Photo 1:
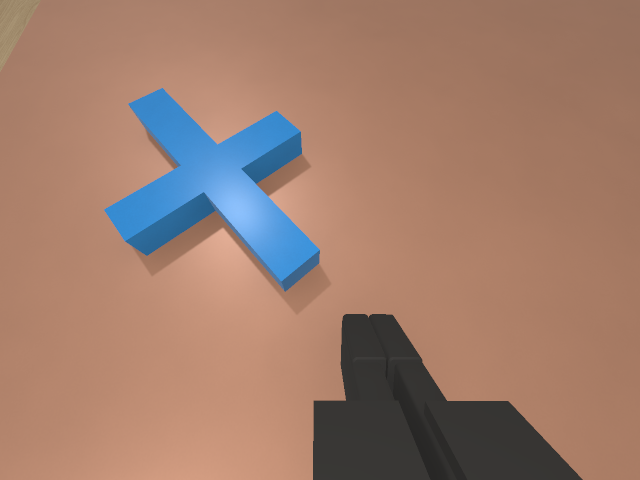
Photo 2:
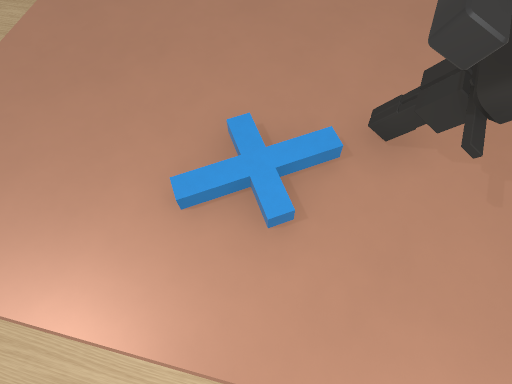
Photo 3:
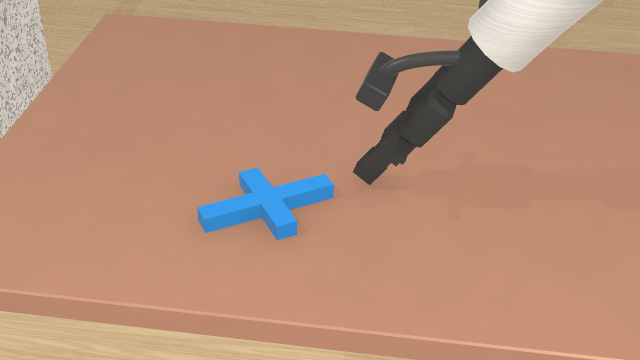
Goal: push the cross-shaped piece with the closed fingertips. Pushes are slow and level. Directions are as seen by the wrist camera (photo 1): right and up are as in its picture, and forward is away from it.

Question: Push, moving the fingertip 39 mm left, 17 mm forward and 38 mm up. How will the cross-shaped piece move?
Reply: It slides along with almost no turn.

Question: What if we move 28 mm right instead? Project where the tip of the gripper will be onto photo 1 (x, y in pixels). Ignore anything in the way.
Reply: (434, 341)

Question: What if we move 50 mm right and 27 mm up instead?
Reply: (488, 275)
